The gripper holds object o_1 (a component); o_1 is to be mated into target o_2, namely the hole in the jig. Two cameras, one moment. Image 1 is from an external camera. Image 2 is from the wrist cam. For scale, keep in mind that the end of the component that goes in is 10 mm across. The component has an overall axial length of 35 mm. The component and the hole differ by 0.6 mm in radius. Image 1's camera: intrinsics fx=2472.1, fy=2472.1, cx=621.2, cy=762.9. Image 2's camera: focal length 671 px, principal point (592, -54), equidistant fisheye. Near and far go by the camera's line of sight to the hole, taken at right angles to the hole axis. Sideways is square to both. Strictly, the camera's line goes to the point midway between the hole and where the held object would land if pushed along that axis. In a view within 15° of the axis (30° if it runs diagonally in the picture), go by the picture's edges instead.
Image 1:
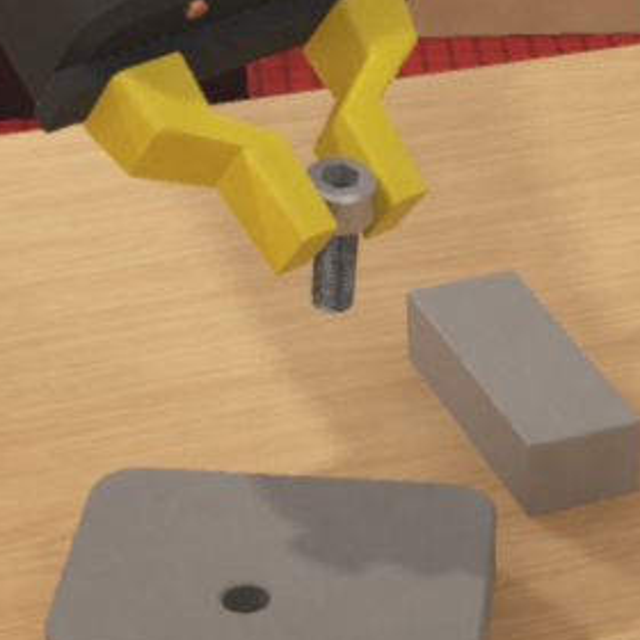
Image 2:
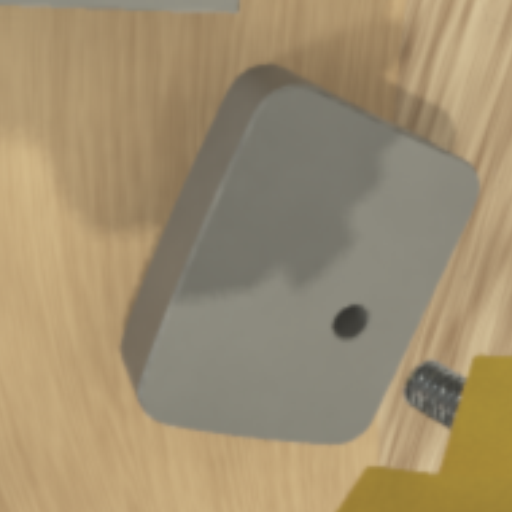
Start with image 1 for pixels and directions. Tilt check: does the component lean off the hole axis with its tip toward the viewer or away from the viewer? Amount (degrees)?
Away, 11 degrees

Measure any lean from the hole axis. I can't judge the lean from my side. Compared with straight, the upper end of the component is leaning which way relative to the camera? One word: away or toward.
toward

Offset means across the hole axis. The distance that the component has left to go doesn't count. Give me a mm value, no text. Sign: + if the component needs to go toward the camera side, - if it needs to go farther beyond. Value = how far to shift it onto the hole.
29

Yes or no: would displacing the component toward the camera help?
Yes

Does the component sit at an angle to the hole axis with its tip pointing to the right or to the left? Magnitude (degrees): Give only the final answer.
Left, 4 degrees

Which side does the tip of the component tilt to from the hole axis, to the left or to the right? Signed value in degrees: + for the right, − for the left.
-4

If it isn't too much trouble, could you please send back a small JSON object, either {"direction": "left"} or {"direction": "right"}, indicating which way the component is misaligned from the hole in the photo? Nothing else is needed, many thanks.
{"direction": "right"}

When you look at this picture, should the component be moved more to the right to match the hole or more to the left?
left
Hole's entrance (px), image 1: (245, 597)
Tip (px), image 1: (332, 300)
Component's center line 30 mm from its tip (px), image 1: (339, 194)
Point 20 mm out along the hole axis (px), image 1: (241, 526)
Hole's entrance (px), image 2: (352, 323)
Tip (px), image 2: (421, 381)
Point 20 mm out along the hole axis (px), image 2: (391, 362)
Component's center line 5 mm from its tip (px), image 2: (442, 394)
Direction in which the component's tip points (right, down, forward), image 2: [-0.86, -0.09, 0.51]
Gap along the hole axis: 61 mm
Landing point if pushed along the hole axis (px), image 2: (279, 238)
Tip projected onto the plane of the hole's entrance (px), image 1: (339, 521)

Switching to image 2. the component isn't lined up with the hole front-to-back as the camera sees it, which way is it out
forward, toward the camera

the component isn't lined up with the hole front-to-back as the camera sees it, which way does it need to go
back, away from the camera
